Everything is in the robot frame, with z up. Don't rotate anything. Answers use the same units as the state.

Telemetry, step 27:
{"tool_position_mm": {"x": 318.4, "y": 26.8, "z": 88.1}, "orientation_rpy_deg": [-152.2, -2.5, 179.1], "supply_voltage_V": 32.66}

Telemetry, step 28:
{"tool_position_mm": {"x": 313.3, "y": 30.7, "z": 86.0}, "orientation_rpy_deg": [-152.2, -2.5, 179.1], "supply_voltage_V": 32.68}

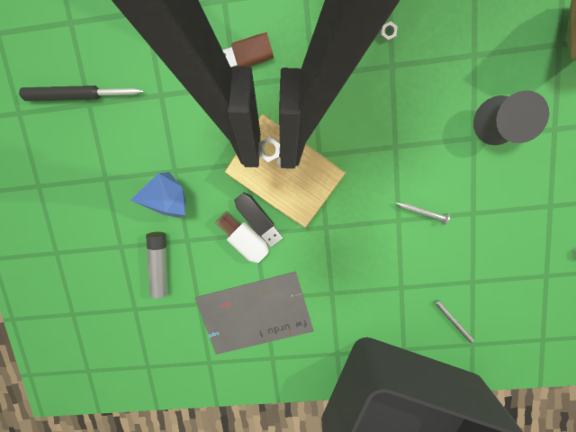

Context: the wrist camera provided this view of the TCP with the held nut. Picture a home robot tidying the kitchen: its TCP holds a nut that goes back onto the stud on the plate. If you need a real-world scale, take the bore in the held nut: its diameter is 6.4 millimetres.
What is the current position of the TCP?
{"x": 313.3, "y": 30.7, "z": 86.0}

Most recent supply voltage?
32.68 V

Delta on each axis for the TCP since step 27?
{"x": -5.1, "y": 3.9, "z": -2.1}
